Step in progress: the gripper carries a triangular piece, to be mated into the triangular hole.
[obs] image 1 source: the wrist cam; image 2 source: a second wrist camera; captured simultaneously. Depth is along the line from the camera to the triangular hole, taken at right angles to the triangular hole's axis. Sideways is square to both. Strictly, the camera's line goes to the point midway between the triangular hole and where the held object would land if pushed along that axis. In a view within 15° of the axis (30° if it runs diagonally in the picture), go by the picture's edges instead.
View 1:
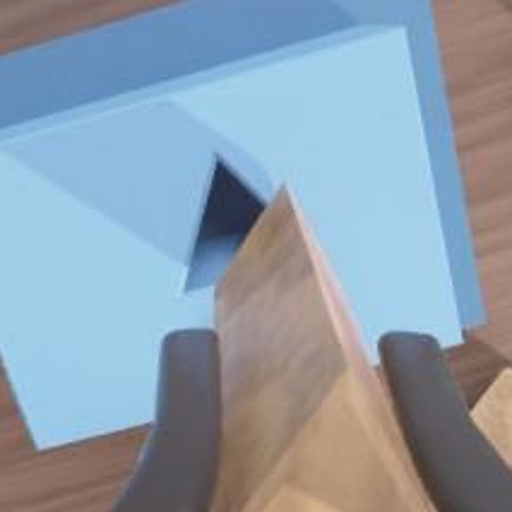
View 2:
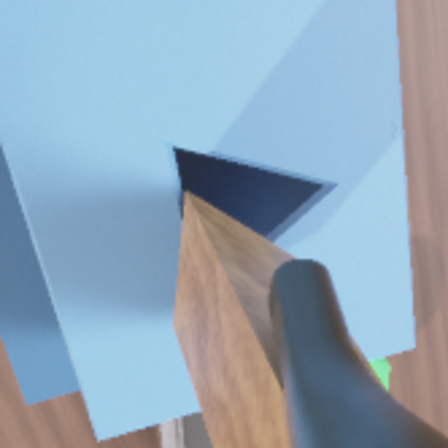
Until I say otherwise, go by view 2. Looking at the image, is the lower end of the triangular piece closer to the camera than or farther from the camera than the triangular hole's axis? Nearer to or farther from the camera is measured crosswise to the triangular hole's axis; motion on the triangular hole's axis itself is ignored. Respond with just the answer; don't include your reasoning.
farther

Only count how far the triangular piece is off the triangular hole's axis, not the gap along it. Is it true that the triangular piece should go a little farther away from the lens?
No

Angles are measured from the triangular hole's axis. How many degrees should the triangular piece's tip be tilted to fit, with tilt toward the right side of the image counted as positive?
-2°

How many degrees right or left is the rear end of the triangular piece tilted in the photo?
2° left.

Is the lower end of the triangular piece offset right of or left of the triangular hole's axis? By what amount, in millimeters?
left, 5.5 mm

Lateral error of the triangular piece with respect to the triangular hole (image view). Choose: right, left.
Left

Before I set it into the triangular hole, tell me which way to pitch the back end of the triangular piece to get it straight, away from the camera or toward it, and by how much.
Away from the camera by 2°

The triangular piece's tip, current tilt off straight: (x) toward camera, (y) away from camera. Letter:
y

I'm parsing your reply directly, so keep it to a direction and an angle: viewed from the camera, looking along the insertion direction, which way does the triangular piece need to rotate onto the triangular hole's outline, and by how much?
counterclockwise 17°

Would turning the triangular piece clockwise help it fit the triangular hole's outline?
No.
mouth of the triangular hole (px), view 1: (238, 239)
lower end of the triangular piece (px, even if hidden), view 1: (279, 251)
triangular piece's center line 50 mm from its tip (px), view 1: (311, 386)
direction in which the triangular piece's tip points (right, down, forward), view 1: [0.01, -0.37, 0.93]
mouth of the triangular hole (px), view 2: (236, 212)
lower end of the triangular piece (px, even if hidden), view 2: (219, 257)
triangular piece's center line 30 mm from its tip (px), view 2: (270, 362)
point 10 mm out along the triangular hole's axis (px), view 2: (254, 241)
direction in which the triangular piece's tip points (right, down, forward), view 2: [-0.17, -0.52, 0.84]
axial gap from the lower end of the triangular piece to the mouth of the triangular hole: 0.5 mm
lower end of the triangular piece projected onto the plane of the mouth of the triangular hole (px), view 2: (218, 256)
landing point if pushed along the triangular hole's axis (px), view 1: (279, 251)

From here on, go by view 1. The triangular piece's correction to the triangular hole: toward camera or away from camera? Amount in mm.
Toward camera, 3.7 mm.

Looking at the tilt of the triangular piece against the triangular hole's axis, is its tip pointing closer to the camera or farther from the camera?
closer

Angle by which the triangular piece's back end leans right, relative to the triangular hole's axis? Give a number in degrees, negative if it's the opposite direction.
-1
